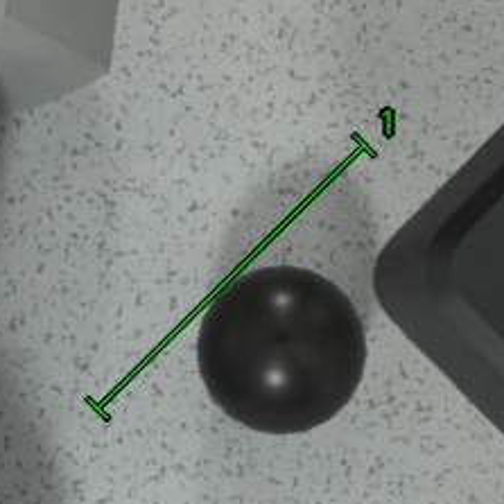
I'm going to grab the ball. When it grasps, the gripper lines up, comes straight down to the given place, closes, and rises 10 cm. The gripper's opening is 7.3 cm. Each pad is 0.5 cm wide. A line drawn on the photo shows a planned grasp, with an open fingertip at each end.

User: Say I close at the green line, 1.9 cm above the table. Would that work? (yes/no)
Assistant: no
